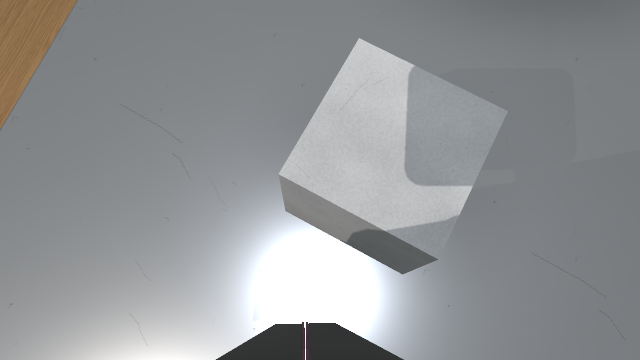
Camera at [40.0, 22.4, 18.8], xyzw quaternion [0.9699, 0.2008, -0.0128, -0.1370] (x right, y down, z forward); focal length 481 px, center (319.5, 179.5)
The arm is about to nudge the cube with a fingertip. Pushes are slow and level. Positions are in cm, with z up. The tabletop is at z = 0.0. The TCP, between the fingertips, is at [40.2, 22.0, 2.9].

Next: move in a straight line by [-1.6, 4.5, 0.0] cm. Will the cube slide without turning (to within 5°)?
No

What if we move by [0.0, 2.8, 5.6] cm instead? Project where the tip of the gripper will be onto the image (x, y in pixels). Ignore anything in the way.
[356, 215]
